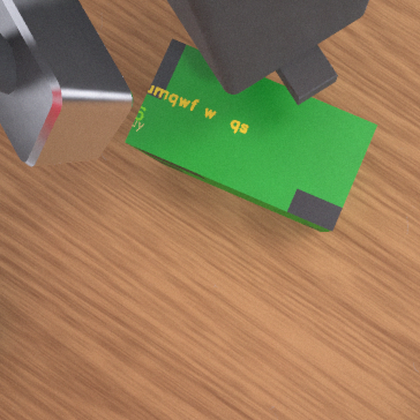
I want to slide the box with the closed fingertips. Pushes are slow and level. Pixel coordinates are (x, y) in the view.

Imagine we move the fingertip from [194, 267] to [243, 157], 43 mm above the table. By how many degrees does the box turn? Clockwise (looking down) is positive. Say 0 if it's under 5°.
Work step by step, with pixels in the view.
In the view, it goes mostly up.
The center of mass is at [255, 147]. Projected to the push's height, it's at [252, 136].
The push's line passes through the center of mass.
Pushing up, through the center of mass, slides it with almost no turn.
Answer: 0
